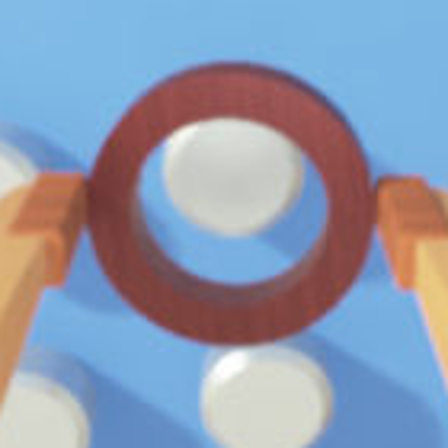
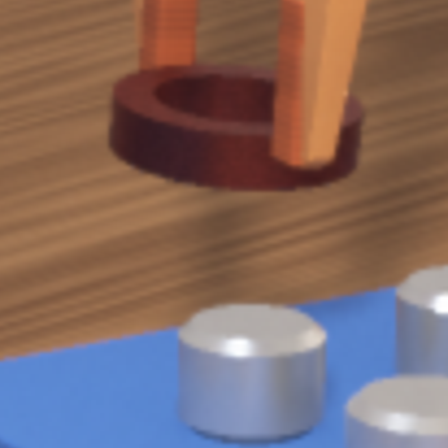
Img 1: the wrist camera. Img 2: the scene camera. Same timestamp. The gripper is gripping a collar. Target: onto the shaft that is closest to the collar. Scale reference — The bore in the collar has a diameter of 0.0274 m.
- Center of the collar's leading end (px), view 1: (234,195)
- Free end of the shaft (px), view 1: (233,173)
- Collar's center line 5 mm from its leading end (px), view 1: (231,206)
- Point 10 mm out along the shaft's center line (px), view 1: (233,189)
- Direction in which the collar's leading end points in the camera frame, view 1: [0.09, -0.15, 0.98]
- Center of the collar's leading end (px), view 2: (233,153)
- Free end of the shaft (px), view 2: (252,322)
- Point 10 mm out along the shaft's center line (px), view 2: (254,262)
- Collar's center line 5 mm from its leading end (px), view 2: (235,123)
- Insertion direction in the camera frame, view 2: [-0.03, 0.99, 0.15]
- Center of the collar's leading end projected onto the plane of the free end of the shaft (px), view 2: (229,325)
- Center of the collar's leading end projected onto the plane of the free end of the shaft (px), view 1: (234,149)

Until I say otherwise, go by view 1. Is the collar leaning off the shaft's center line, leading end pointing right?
Yes

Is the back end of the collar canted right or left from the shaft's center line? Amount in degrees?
Left, 4.4°

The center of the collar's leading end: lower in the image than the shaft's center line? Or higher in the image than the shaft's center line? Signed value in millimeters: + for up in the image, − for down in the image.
4.3

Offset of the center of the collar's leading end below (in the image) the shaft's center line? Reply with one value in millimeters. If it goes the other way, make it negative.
-4.3
